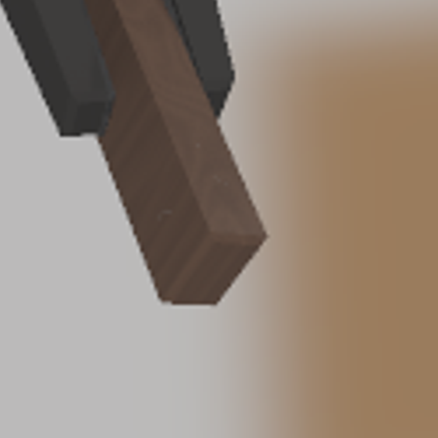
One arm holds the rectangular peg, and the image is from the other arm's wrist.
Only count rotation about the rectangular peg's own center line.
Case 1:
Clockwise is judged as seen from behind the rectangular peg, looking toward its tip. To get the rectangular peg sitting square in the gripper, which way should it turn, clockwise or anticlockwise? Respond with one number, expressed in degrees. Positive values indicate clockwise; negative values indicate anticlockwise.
16.2
